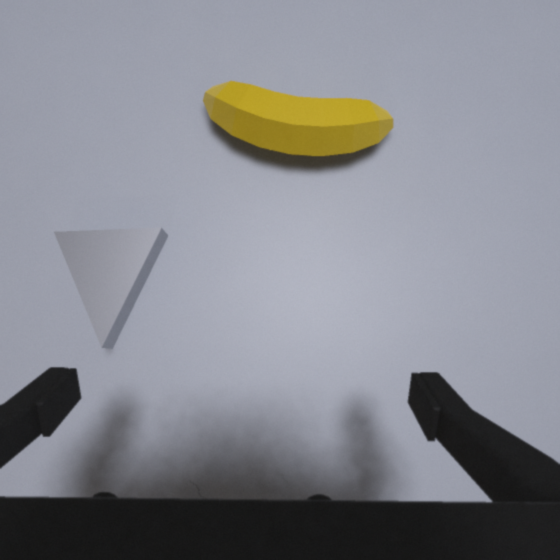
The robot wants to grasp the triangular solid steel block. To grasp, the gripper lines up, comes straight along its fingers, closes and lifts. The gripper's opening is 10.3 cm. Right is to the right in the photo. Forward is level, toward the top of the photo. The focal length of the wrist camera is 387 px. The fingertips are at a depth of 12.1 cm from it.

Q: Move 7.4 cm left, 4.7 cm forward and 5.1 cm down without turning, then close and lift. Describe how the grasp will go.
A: The fingers miss it, and close on air.

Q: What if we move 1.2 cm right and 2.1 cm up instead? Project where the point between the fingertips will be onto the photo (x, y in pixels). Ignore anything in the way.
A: (285, 389)

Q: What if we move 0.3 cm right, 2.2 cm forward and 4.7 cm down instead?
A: (261, 328)

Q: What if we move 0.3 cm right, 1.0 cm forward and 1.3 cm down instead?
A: (258, 353)

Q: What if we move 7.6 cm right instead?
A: (485, 384)
